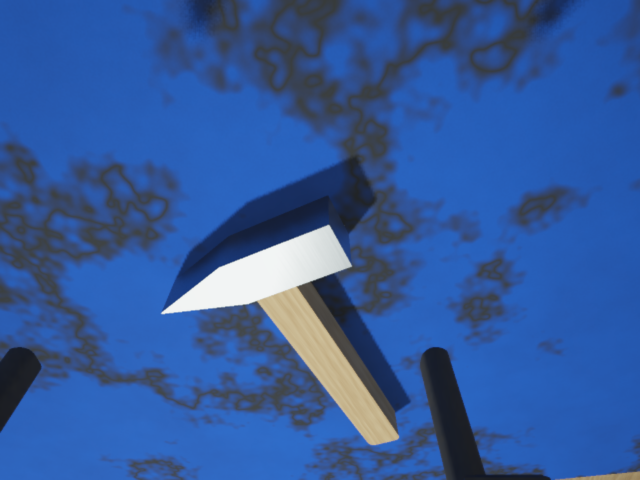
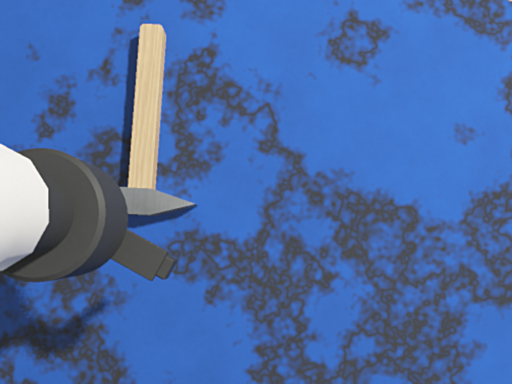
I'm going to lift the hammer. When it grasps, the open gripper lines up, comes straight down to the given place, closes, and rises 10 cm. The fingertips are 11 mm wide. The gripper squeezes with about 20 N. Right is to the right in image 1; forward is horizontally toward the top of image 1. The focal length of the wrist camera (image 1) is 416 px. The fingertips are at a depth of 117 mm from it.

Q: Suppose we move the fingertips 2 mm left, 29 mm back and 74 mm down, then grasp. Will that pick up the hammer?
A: Yes
